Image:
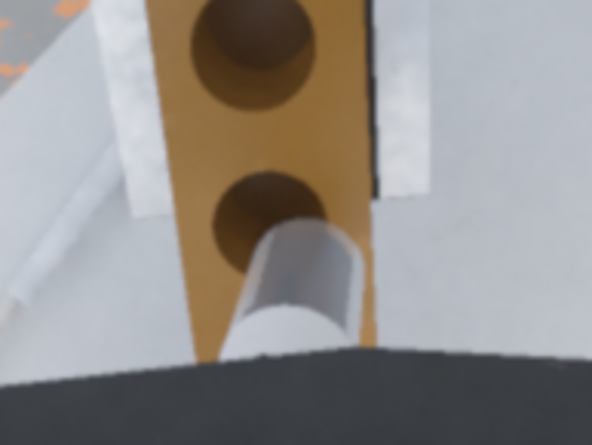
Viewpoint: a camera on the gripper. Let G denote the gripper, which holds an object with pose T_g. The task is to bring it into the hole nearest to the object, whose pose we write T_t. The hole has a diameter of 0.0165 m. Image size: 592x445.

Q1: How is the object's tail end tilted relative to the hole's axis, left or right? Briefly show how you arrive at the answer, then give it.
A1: Leading end at (308, 269)
20 mm back along its center line: (294, 337)
If it were straight, that would be at (307, 338)
The difference has a component of 13.3 px left
At about 8.64 px/mm, that's 13.3 / 8.64 = 1.5 mm
Its tail end leans asin(1.5 / 20) = 4° that way, so its leading end points right
Final answer: left
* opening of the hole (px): (269, 227)
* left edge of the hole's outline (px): (212, 225)
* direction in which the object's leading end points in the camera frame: [0.14, -0.51, 0.85]
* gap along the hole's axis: 11.4 mm
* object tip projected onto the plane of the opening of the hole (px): (308, 237)
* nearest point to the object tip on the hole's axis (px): (266, 258)
